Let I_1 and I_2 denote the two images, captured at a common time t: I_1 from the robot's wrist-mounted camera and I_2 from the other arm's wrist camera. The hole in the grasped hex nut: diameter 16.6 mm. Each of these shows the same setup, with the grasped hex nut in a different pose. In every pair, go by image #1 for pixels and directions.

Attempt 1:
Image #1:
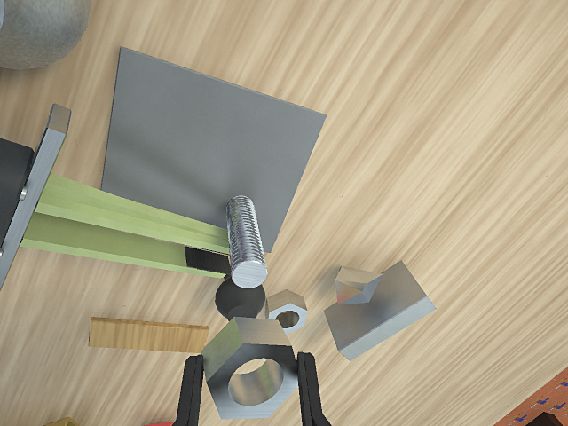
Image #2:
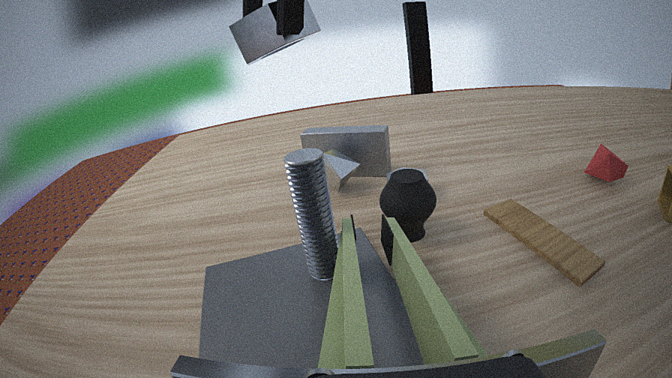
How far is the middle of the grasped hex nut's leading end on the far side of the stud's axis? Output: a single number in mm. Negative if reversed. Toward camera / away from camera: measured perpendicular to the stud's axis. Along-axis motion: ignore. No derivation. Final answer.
-3.0
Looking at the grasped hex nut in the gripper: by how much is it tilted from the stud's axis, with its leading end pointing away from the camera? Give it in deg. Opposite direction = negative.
12
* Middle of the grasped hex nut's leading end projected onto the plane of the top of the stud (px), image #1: (238, 271)
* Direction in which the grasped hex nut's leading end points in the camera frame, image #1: [-0.31, -0.30, 0.90]
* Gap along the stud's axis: 40.8 mm

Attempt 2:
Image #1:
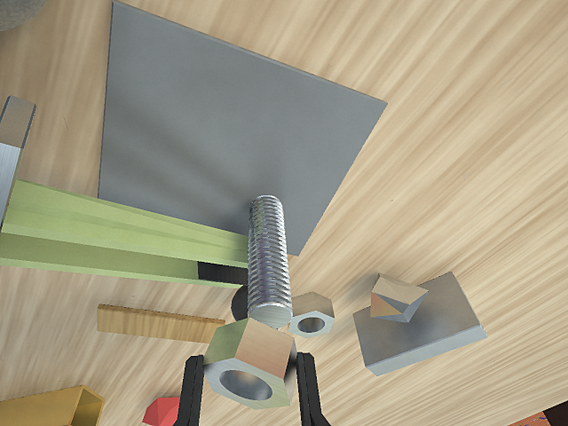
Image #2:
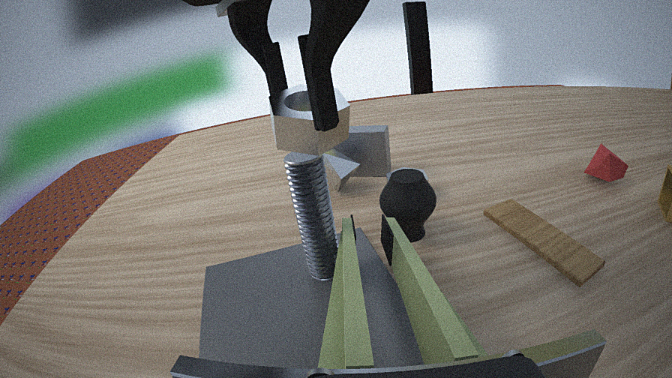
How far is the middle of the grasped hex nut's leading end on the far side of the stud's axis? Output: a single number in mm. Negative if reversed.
2.1
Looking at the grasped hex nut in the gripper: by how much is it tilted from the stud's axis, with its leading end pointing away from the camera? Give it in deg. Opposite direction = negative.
2
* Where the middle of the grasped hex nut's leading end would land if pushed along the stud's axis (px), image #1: (258, 321)
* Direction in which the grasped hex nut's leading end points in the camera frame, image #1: [0.24, -0.60, 0.76]
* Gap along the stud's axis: 8.7 mm

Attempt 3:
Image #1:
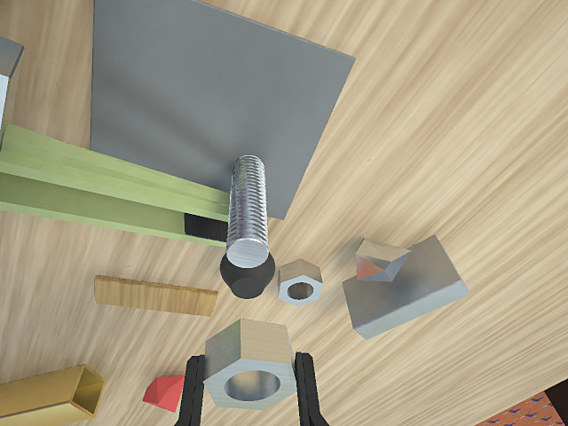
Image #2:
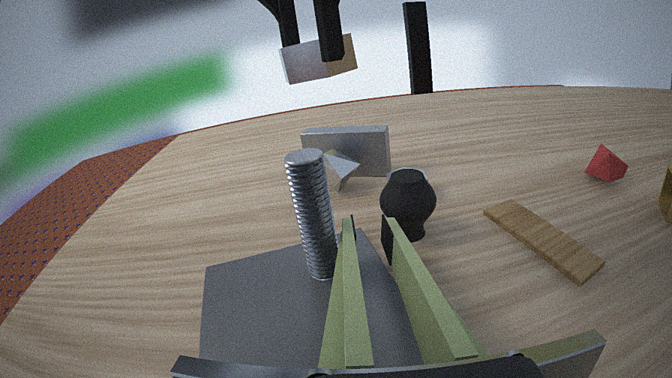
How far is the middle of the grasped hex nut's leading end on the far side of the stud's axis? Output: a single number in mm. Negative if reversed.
13.6
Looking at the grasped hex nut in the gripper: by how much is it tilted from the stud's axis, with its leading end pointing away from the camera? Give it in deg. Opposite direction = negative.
4
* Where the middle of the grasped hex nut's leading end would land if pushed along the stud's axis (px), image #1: (251, 279)
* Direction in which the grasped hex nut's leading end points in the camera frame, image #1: [-0.11, -0.58, 0.81]
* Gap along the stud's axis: 28.2 mm

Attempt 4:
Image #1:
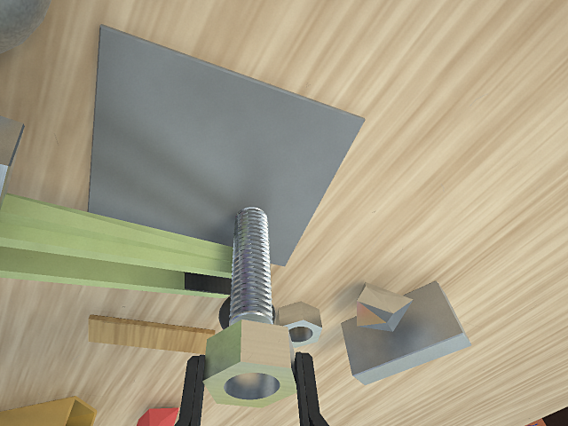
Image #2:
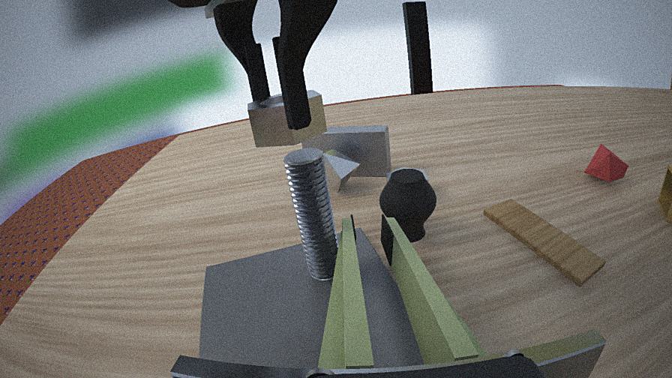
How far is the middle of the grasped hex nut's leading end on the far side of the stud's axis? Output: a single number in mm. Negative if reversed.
-3.7
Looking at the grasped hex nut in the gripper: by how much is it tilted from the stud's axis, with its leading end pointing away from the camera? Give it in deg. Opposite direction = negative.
0
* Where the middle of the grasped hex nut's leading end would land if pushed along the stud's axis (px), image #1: (252, 320)
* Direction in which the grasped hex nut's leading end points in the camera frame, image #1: [-0.07, -0.63, 0.78]
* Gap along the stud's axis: 9.4 mm
